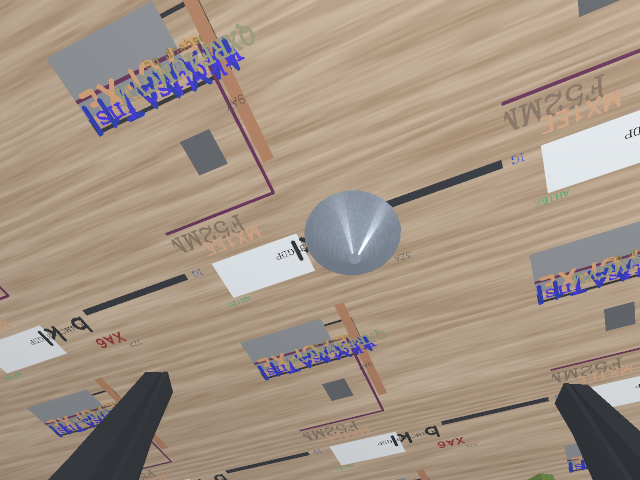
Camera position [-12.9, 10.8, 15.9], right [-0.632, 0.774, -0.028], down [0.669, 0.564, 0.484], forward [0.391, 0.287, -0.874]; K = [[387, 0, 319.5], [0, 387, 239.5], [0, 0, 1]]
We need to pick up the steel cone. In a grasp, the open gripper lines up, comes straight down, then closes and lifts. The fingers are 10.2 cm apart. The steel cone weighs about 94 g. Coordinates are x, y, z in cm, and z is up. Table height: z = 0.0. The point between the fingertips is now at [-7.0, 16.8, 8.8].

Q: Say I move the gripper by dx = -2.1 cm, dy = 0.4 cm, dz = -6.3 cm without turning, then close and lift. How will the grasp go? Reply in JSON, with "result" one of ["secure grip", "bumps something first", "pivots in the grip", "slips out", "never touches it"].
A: {"result": "never touches it"}

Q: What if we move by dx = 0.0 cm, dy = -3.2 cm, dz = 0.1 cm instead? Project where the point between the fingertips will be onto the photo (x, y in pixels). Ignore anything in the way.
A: [263, 330]

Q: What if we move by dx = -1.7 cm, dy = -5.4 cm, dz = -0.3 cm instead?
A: [228, 219]

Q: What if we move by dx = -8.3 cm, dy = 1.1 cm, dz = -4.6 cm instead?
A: [571, 128]
